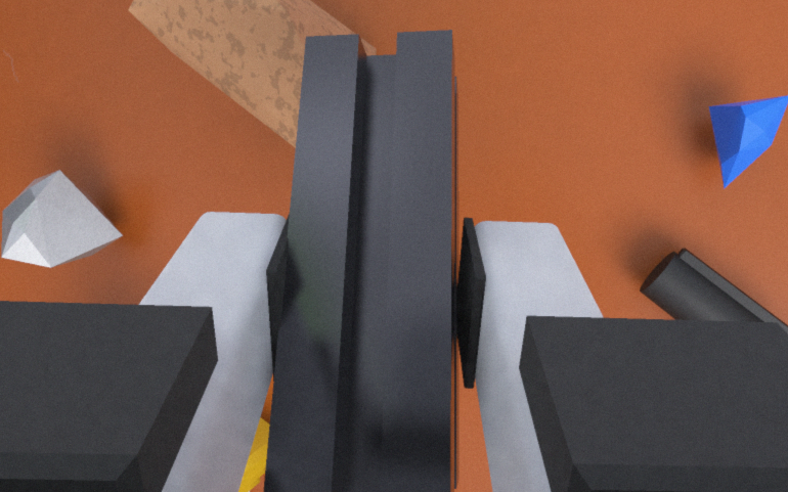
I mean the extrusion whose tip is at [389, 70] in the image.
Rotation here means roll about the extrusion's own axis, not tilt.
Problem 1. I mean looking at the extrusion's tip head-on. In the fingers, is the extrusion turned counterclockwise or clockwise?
clockwise
